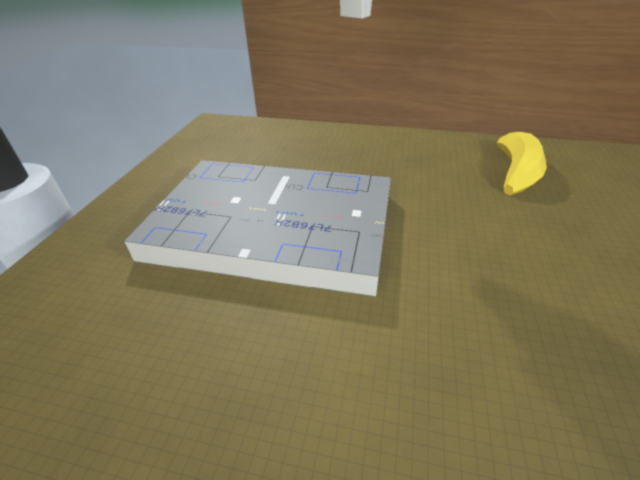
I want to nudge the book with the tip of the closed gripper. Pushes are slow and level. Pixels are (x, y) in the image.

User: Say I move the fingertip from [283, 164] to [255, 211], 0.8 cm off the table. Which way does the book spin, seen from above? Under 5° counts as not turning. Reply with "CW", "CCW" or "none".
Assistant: CCW
